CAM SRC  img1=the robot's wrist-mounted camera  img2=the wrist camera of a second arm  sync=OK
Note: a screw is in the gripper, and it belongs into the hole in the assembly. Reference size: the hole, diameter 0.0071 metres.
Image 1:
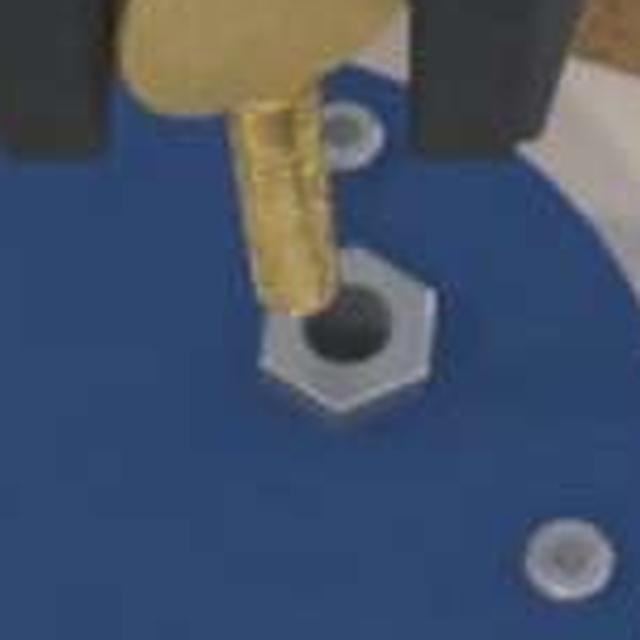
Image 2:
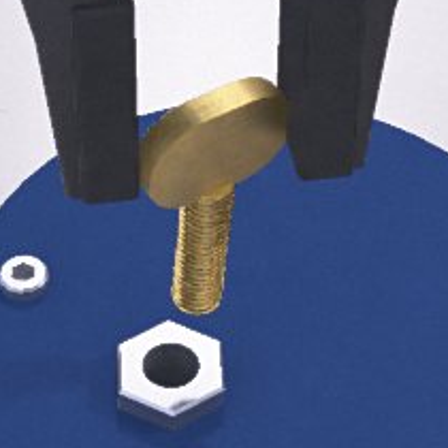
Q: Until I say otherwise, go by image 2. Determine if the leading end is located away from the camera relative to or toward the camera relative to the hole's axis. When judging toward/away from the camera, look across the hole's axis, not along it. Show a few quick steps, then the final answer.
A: Image 2: leading end at (196, 296), hole at (170, 365)
Image 1: leading end at (297, 283), hole at (347, 323)
Let g be the gap along the axis, d the offset away from image 2's camera, and s the offset to the right in image 2
s ≈ 2.8 mm
In image 2 it looks 8.1 mm out along the axis: 0.62 g + 0.78 d - 0.01 s = 8.1
In image 1 it looks 2.9 mm out along the axis: 0.51 g - 0.84 d + 0.18 s = 2.9
Solving: g = 9.5 mm, d = 2.9 mm
Answer: Away
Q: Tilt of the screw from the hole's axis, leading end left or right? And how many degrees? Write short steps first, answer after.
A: Leading end at (196, 296)
30 mm back along its center line: (215, 126)
If it were straight, that would be at (203, 113)
The difference has a component of 12.5 px right
At about 9.38 px/mm, that's 12.5 / 9.38 = 1.3 mm
Its back end leans asin(1.3 / 30) = 2° that way, so its leading end points left
Answer: Left, 2°
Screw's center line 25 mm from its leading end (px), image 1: (263, 25)
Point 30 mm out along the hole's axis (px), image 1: (334, 65)
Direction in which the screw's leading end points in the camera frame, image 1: [0.05, 0.40, 0.91]
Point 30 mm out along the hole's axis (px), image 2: (175, 193)
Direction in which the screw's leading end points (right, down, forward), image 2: [-0.10, 0.68, 0.73]
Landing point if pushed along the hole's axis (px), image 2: (194, 347)
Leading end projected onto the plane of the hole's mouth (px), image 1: (304, 351)
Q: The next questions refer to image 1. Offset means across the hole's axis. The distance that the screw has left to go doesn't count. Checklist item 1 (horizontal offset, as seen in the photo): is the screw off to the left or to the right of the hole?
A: Left
